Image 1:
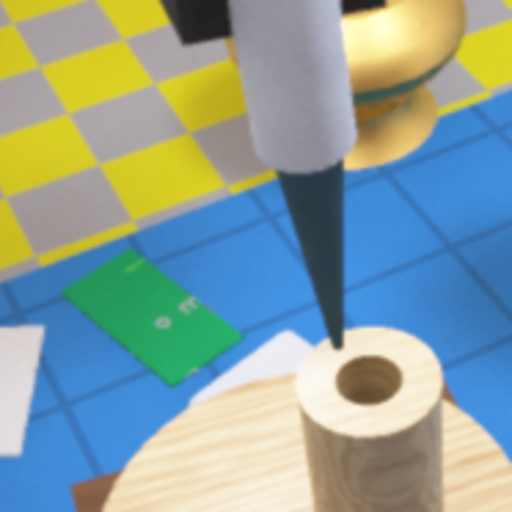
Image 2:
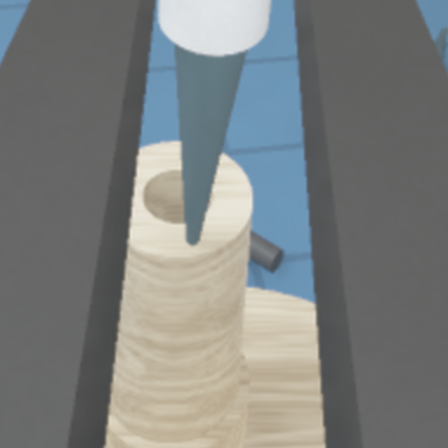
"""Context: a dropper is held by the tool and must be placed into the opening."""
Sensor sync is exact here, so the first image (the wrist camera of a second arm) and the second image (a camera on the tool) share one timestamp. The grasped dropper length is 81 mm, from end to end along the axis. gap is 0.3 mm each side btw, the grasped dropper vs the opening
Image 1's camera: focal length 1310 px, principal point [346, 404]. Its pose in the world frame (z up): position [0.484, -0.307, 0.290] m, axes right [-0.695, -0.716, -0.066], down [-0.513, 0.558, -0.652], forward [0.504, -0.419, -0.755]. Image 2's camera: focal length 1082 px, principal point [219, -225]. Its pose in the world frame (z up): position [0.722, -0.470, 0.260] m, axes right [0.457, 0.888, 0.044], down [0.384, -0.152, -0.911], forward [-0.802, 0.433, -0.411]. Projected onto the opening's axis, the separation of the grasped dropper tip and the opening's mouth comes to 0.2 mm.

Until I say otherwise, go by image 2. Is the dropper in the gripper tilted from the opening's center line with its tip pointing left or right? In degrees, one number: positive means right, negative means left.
-2
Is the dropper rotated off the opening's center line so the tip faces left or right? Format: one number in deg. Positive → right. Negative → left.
-2
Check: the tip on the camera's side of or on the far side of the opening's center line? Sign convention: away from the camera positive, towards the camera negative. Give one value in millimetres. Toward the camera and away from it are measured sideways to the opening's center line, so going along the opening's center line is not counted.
-9
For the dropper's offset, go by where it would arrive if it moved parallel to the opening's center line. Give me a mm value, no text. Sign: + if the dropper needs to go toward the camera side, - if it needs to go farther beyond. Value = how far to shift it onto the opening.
-9
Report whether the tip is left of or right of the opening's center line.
Right
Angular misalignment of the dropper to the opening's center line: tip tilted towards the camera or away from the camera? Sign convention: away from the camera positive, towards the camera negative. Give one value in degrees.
2
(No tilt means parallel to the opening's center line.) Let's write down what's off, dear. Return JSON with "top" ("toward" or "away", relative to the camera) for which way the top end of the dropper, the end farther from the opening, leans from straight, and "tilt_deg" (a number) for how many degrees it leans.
{"top": "toward", "tilt_deg": 2}
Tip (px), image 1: [338, 346]
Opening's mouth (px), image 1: [368, 379]
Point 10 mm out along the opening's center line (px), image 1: [365, 340]
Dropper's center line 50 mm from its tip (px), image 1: [301, 114]
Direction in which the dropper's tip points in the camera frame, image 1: [0.11, 0.67, 0.74]
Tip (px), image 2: [192, 240]
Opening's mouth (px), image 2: [177, 195]
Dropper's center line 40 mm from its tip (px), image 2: [210, 46]
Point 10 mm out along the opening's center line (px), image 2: [179, 150]
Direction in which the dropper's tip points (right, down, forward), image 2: [-0.08, 0.89, 0.44]
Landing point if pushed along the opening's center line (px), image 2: [192, 240]
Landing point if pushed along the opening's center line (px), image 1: [338, 347]
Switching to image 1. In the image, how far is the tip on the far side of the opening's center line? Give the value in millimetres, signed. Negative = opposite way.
9
